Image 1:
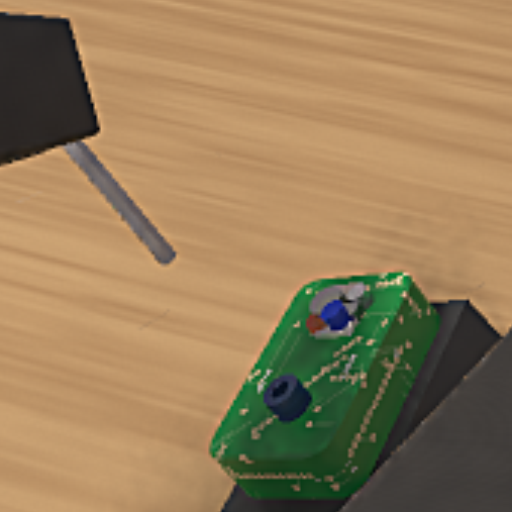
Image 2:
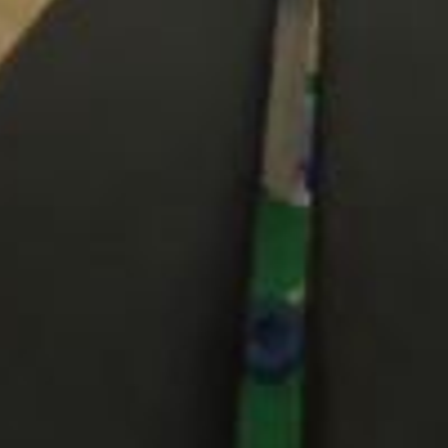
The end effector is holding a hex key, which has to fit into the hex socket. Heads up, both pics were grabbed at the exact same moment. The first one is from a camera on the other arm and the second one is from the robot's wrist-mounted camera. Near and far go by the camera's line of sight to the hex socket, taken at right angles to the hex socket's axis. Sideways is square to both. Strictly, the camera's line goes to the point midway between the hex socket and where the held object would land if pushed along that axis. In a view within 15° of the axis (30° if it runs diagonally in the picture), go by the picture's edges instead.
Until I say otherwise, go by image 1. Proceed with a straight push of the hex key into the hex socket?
No. Roll the hex key 11° clockwise, as seen from its back end. Then guide it straight in.
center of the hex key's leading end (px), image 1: [169, 259]
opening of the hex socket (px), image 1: [279, 389]
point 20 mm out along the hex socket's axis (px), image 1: [211, 310]
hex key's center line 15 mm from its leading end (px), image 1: [112, 191]
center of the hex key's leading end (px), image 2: [277, 175]
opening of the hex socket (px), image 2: [269, 331]
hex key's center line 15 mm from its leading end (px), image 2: [286, 89]
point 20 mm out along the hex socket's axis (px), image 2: [275, 241]
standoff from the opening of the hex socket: 31.7 mm
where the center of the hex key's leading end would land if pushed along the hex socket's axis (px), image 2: [268, 326]
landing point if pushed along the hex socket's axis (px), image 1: [279, 387]
